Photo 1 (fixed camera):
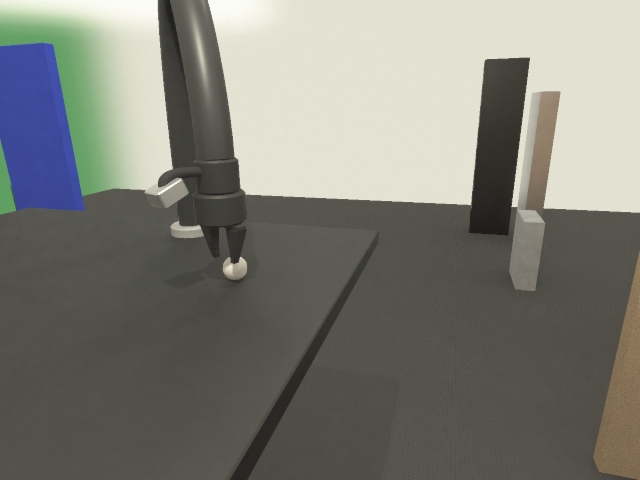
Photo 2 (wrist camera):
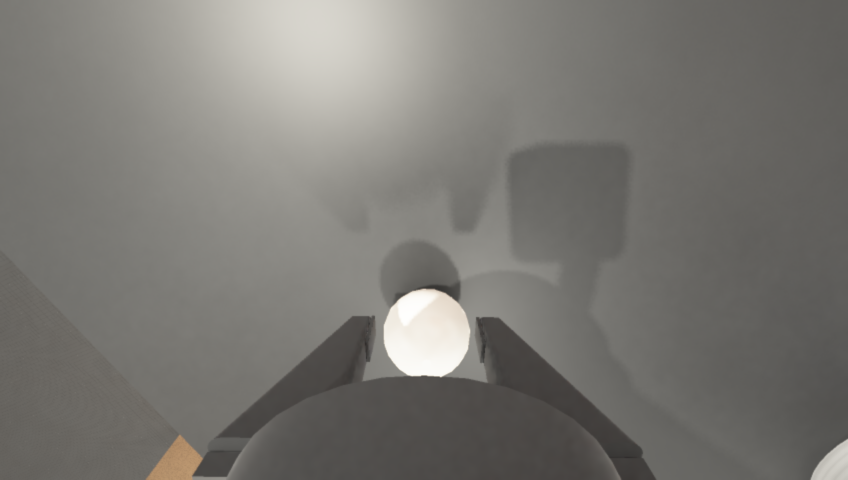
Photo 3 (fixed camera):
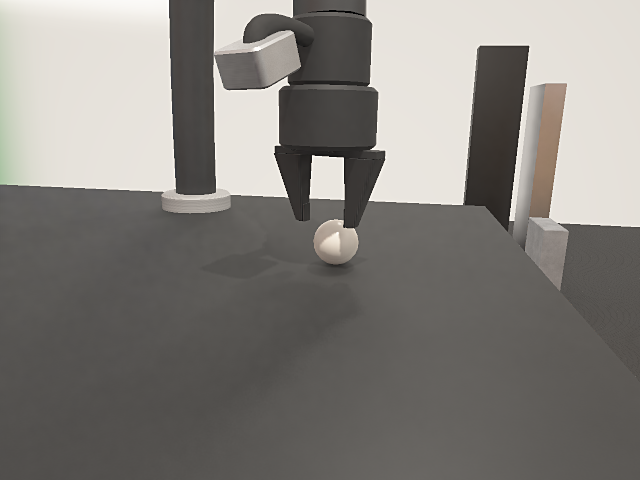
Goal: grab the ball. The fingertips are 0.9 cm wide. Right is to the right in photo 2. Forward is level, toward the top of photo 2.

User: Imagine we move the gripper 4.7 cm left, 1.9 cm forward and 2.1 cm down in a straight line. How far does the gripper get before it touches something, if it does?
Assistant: All the way
